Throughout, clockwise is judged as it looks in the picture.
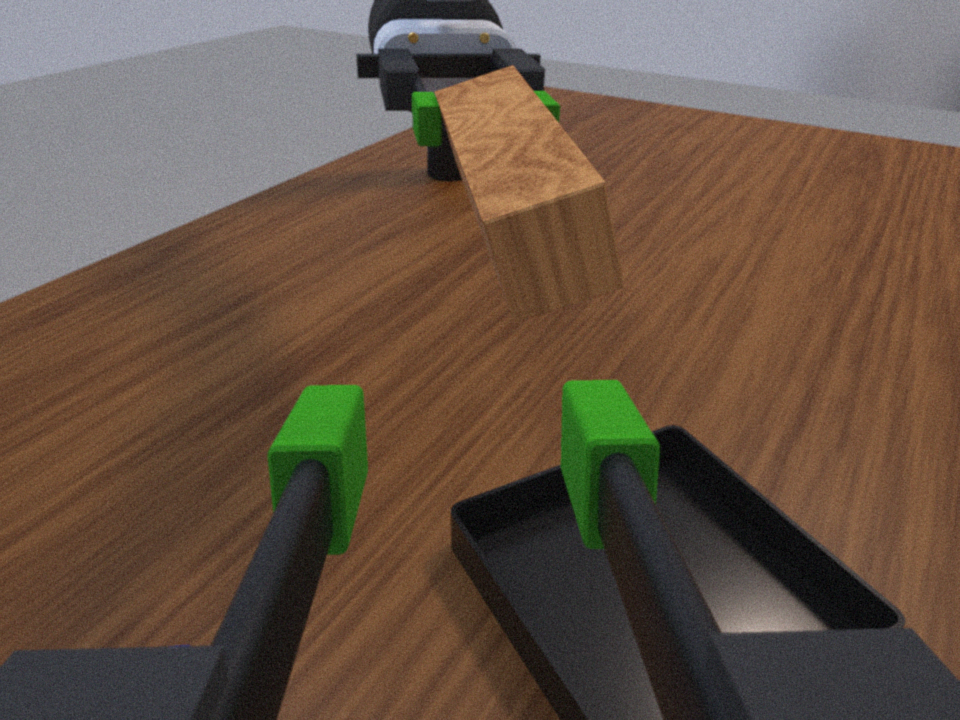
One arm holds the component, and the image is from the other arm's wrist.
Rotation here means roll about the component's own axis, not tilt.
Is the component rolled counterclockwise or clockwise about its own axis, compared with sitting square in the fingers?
Counterclockwise
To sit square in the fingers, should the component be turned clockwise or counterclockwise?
Clockwise
